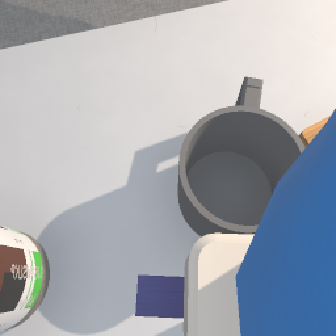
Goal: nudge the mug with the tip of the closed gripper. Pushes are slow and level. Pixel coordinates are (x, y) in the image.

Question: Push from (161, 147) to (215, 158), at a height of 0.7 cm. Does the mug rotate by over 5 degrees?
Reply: Yes.
